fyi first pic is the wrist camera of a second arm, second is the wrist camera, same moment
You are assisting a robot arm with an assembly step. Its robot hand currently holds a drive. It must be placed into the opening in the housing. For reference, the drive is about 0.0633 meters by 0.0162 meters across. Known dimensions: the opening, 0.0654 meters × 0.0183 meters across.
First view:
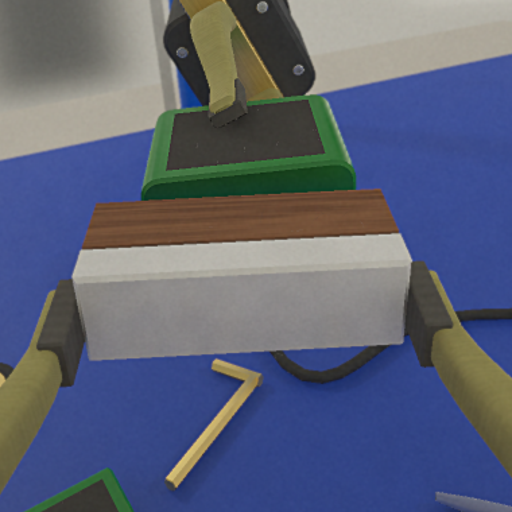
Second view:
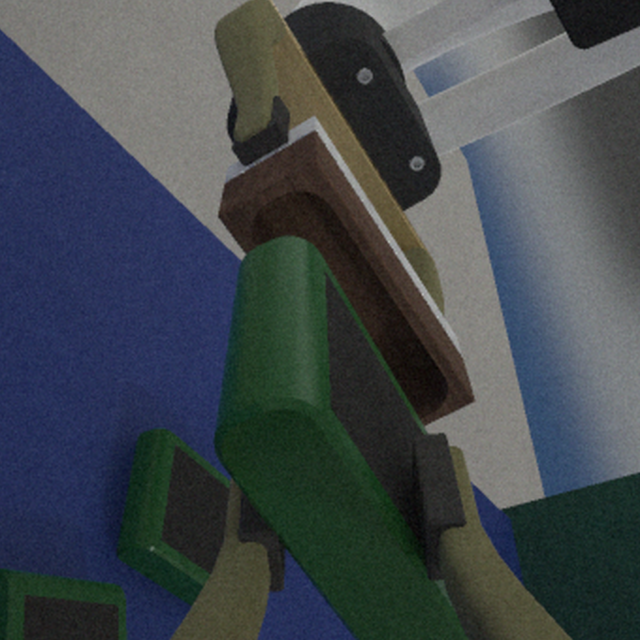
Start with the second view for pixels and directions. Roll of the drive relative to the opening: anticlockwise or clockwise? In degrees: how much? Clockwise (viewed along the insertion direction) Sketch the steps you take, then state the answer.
Across its leading end, its midline runs from (312, 381) to (375, 353)
Matched to the opening, that would run from (313, 383) to (374, 352)
So it's rolled about 4° clockwise
Answer: 4 degrees clockwise
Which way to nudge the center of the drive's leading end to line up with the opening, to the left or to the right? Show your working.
Leading end at (343, 367), opening at (355, 315)
Gap along the axis ≈ 21.8 mm
Pushed straight in, it lands at (339, 310)
Its miss has a component of 15.1 px to the left
Scale that way ≈ 4.56 px/mm
Offset = 15.1 / 4.56 = 3.3 mm
Answer: right
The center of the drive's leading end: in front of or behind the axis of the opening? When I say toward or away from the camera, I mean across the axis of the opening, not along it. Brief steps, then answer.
The second view: leading end at (343, 367), opening at (355, 315)
The first view: leading end at (248, 194), opening at (240, 234)
Let g be the gap along the axis, d the offset away from the second view's camera, and s the offset to the right in the second view
s ≈ -3.3 mm
In the second view it looks 9.9 mm out along the axis: 0.52 g + 0.85 d + 0.01 s = 9.9
In the first view it looks 11.1 mm out along the axis: 0.59 g - 0.36 d + 0.72 s = 11.1
Solving: g = 21.8 mm, d = -1.7 mm
Answer: in front
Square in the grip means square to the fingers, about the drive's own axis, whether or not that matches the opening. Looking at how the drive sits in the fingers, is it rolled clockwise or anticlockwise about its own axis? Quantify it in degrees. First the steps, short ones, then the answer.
Across its leading end, its midline runs from (312, 381) to (375, 353)
Square in the fingers, that would run from (308, 370) to (379, 365)
So it's rolled about 24° anticlockwise
Answer: 24 degrees anticlockwise
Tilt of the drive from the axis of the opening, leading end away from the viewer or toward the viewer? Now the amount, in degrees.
0 degrees
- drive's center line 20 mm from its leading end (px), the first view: (246, 161)
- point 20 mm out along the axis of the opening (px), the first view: (238, 192)
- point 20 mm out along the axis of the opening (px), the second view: (360, 368)
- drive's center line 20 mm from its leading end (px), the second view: (348, 433)
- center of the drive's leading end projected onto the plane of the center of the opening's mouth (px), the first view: (252, 240)
